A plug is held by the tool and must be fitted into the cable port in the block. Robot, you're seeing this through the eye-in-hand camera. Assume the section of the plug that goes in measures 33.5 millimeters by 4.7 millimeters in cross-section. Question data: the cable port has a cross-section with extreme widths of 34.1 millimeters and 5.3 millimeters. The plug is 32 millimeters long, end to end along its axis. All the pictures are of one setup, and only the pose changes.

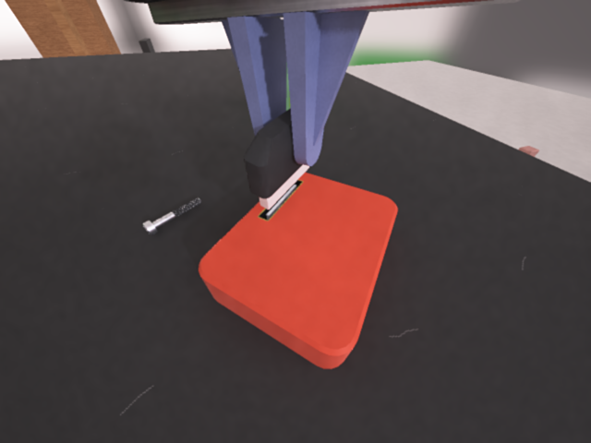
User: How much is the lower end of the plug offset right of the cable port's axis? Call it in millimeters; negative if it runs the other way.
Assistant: +2.3
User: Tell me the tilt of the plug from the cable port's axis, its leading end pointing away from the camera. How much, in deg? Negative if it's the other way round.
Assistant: +9
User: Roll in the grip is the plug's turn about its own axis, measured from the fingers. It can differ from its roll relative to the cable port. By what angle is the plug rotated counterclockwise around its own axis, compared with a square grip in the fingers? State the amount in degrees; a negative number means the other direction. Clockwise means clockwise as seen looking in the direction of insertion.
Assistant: -5
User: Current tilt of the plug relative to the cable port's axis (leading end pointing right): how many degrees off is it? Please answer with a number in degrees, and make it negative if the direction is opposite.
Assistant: -1
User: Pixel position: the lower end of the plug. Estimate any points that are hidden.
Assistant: (286, 185)
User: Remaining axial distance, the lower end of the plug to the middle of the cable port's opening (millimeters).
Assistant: 8.9 mm

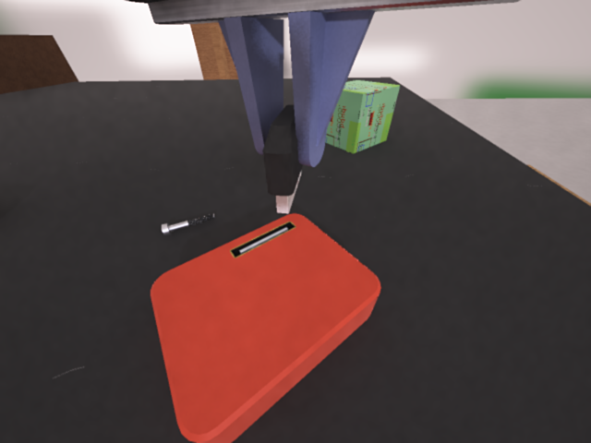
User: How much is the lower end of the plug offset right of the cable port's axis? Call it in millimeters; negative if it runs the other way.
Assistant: +14.5
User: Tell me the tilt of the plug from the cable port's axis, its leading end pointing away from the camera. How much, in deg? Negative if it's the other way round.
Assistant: +1
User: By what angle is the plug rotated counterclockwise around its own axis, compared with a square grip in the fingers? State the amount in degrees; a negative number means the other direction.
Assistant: +19
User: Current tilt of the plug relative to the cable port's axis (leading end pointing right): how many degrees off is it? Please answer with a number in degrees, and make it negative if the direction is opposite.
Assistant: 0
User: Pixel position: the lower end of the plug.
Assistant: (290, 190)
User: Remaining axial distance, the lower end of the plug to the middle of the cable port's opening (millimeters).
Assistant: 22.8 mm
